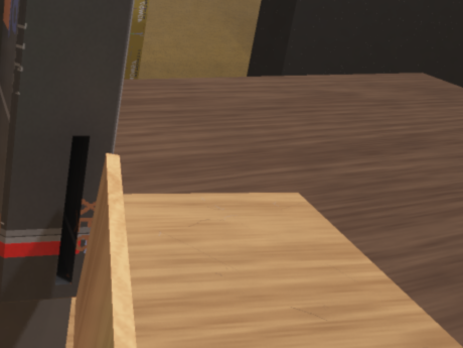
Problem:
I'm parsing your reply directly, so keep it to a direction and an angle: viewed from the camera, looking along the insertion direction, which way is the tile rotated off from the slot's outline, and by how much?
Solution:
clockwise 4°
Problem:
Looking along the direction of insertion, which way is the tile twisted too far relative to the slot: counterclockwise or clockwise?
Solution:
clockwise
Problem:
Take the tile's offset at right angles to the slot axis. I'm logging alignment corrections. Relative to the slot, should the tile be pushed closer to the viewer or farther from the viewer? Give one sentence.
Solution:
It should be pushed closer to the viewer.
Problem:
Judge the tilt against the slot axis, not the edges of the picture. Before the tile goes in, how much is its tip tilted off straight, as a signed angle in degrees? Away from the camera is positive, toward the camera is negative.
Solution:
+7°
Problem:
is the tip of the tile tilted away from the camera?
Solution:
yes
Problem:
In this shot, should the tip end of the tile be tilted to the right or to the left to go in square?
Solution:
It should be tilted to the left.
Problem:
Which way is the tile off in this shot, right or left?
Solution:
It's off to the right.
